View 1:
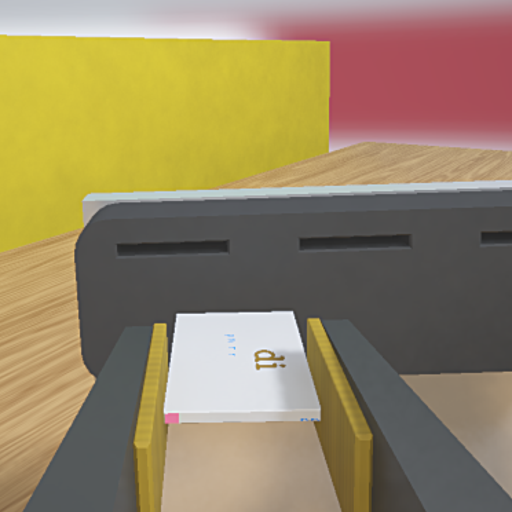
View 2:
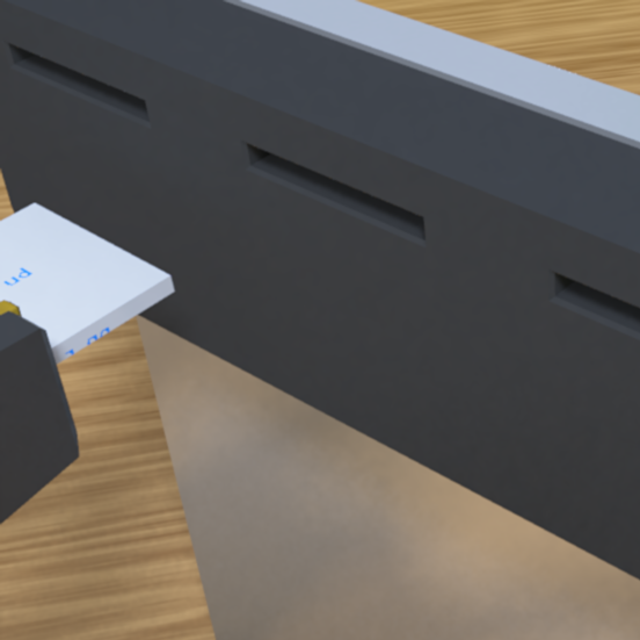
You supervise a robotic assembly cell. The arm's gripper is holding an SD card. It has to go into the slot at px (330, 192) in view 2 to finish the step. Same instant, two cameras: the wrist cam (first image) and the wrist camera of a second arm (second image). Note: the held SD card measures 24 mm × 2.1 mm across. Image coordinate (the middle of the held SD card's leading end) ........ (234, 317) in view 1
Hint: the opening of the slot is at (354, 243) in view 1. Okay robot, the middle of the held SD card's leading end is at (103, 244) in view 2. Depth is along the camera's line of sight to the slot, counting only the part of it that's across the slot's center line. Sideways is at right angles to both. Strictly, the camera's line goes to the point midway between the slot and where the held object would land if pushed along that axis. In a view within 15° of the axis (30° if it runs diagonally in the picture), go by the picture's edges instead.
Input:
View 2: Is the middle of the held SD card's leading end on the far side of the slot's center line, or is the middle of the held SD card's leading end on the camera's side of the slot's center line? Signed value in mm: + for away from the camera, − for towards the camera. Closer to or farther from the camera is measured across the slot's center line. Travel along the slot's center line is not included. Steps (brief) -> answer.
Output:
View 2: leading end at (103, 244), slot at (330, 192)
View 1: leading end at (234, 317), slot at (354, 243)
Let g be the gap along the axis, d the offset away from view 2's camera, and s the offset downward in view 2
s ≈ -6.9 mm
In view 2 it looks 24.7 mm out along the axis: 0.81 g + 0.58 d + 0.02 s = 24.7
In view 1 it looks -28.8 mm across the axis (right is positive): -1.0 d - 0.04 s = -28.8
Solving: g = 9.8 mm, d = 29.1 mm
Final answer: +29.1
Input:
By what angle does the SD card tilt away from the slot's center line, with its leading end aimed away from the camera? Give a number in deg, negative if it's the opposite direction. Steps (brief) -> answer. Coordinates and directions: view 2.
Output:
Leading end at (103, 244)
10 mm back along its center line: (28, 287)
If it were straight, that would be at (29, 286)
The difference has a component of 1.6 px away from the camera
At about 3.86 px/mm, that's 1.6 / 3.86 = 0.4 mm
Its tail end leans asin(0.4 / 10) = 2° that way, so its leading end points towards the camera
Final answer: -2
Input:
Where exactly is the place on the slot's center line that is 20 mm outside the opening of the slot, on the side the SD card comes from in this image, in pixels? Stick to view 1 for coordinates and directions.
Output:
(383, 277)
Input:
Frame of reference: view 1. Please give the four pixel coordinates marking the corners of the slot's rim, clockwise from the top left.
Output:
(299, 239), (410, 235), (410, 247), (299, 250)
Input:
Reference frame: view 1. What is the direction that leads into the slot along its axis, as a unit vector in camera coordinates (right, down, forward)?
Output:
[-0.01, -0.17, 0.99]
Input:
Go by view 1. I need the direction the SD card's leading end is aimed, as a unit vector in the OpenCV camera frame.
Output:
[0.02, -0.20, 0.98]
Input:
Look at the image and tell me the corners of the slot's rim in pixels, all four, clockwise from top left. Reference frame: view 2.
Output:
(243, 144), (420, 219), (422, 242), (247, 167)
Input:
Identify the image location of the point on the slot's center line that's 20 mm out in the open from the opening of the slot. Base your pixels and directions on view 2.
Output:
(179, 282)
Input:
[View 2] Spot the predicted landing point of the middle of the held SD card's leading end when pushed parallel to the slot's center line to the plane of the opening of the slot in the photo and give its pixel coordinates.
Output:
(169, 208)
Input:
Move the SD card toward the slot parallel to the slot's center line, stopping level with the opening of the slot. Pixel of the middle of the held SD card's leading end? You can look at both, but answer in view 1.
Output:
(232, 298)
